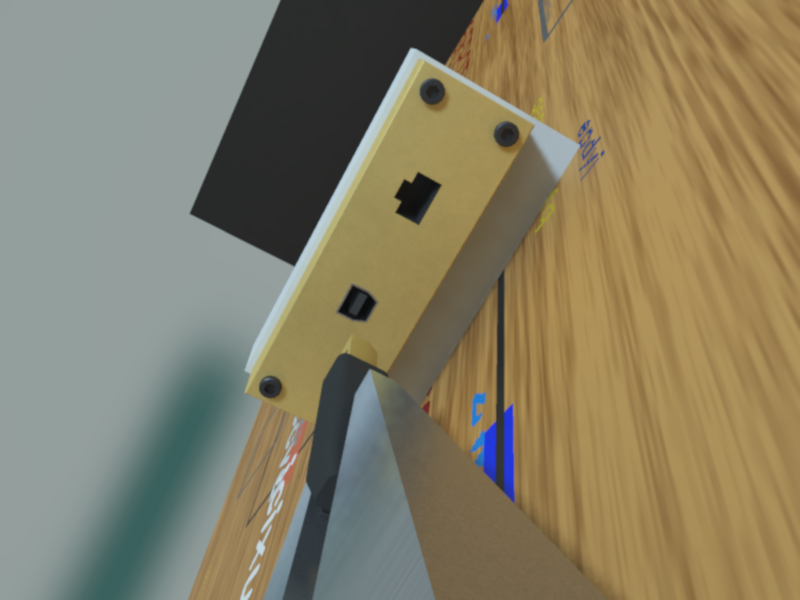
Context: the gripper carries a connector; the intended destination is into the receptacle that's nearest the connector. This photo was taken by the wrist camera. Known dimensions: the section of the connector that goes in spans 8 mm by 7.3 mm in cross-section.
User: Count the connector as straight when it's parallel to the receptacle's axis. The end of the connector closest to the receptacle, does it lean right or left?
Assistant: It leans right.

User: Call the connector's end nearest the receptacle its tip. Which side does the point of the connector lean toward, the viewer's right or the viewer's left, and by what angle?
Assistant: The viewer's right, 2°

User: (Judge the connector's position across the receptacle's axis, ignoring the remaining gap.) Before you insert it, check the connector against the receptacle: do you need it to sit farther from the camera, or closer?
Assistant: Closer

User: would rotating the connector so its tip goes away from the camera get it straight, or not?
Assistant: yes

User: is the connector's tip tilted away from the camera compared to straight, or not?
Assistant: no
